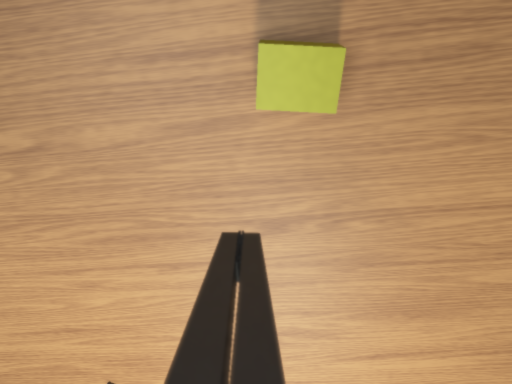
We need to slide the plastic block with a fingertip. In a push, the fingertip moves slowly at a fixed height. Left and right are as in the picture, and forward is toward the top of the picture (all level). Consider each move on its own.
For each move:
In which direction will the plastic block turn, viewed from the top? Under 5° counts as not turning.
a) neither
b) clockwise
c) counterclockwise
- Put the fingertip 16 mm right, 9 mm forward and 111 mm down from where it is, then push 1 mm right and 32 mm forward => b
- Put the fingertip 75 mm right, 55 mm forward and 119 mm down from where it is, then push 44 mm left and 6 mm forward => c
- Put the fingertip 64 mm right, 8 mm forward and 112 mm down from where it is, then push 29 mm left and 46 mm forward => c
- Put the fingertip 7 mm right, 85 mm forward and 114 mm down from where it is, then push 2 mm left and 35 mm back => c
